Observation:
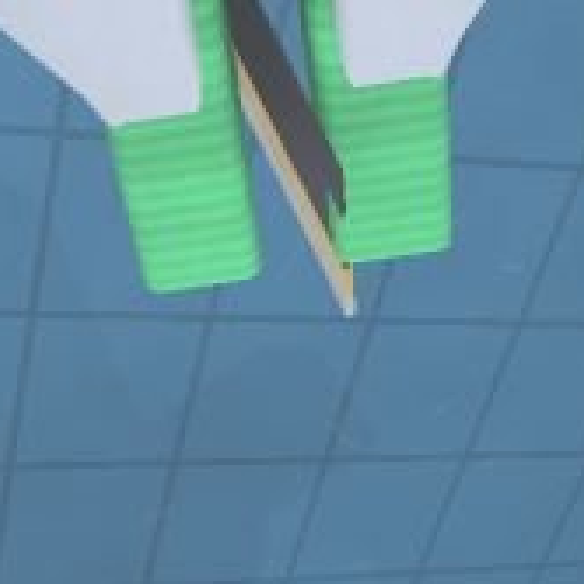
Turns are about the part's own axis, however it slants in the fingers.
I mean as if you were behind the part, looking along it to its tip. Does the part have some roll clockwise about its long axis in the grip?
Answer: No
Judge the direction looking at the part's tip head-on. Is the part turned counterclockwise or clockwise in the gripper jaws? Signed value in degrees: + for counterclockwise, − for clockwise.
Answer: -19
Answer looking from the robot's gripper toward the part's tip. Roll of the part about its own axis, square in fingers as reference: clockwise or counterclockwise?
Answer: Counterclockwise
